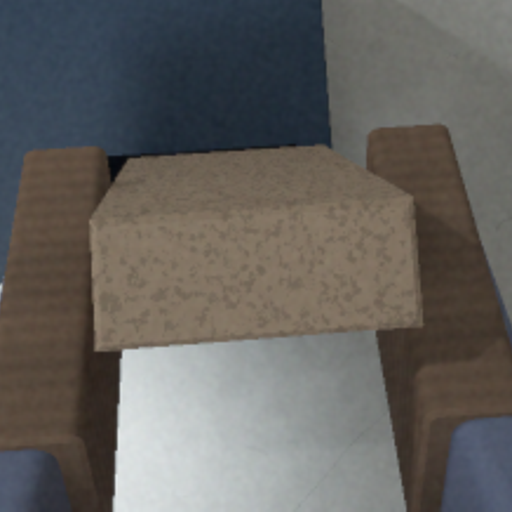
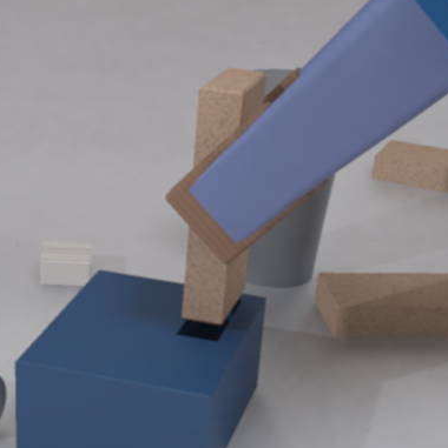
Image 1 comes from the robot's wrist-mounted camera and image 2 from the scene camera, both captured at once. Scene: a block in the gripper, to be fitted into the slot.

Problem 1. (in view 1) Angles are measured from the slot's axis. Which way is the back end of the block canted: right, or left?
It's canted right.
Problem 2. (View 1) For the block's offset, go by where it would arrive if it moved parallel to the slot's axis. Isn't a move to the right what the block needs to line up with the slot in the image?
No
